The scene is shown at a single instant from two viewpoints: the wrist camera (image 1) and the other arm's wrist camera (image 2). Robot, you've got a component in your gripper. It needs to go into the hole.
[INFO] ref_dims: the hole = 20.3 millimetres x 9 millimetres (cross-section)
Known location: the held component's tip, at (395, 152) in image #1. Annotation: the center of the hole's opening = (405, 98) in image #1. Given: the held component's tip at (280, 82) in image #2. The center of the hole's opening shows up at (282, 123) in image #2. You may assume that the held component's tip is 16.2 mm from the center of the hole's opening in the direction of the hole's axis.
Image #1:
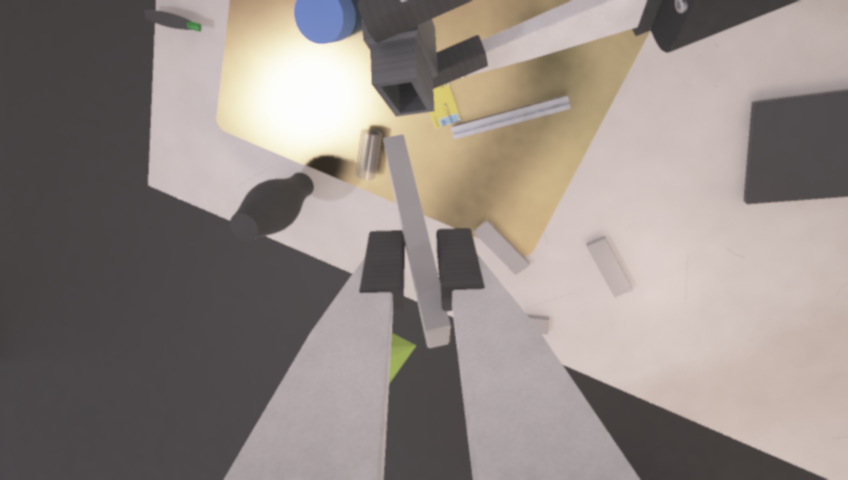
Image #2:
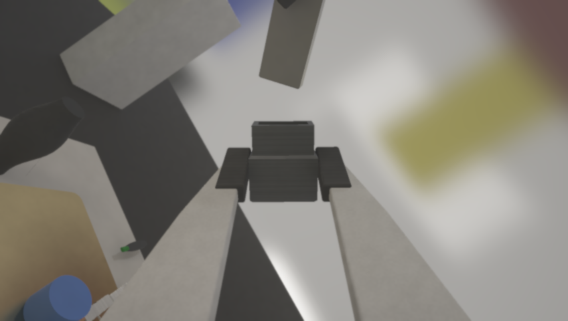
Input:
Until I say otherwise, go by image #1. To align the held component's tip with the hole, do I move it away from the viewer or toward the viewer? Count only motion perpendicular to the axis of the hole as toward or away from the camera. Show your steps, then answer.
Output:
Image #1: tip at (395, 152), hole at (405, 98)
Image #2: tip at (280, 82), hole at (282, 123)
Let g be the gap along the axis, d the offset away from image #1's camera, and s the offset to the right in image #1
s ≈ -3.7 mm
In image #1 it looks 15.5 mm out along the axis: 0.91 g + 0.42 d + 0.01 s = 15.5
In image #2 it looks -0.9 mm across the axis (right is positive): -0.97 d - 0.26 s = -0.9
Solving: g = 16.2 mm, d = 1.9 mm
Answer: toward

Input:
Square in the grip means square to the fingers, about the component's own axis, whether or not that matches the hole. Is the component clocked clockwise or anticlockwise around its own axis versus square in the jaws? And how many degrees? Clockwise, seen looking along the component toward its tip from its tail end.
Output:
anticlockwise, 1 degree

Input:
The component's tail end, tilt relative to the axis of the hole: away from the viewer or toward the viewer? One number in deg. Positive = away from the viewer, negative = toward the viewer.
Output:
-17

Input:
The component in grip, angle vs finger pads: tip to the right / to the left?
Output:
left

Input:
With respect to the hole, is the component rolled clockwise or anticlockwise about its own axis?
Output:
clockwise

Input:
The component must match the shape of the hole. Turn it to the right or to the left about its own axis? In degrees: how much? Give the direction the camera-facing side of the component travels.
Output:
left, 14 degrees

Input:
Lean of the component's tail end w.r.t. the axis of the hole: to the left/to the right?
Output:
right

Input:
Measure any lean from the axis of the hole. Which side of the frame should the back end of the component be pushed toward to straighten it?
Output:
Left
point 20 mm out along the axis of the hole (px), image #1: (408, 161)
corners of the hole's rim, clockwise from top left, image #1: (380, 86), (411, 81), (427, 109), (400, 113)
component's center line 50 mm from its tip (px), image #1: (431, 306)
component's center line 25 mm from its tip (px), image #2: (295, 17)
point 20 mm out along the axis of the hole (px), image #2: (282, 72)
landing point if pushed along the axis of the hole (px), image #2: (280, 121)
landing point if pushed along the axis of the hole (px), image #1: (393, 101)
